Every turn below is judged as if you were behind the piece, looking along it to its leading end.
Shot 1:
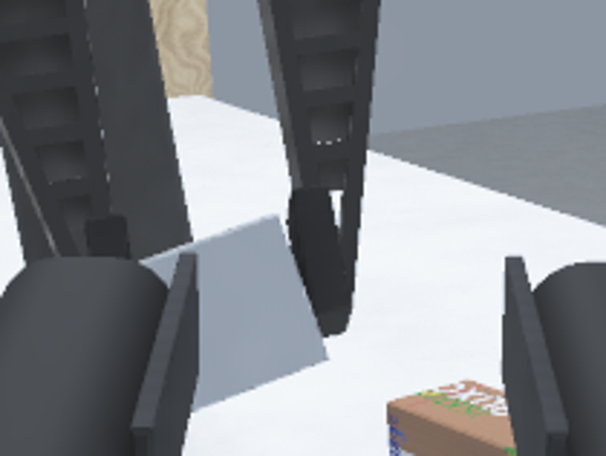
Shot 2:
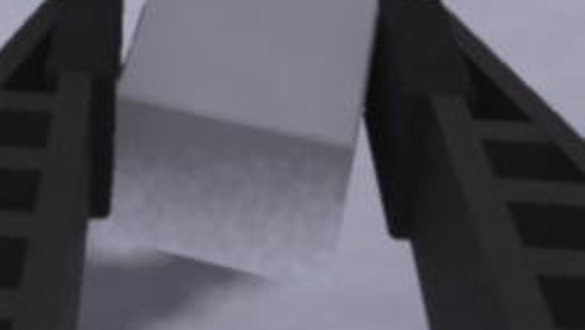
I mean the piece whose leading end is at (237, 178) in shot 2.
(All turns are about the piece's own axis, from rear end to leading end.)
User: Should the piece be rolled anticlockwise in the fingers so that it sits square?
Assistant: Yes

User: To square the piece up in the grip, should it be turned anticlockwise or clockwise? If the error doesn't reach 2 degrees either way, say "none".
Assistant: Anticlockwise

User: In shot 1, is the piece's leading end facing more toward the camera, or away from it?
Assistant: Toward
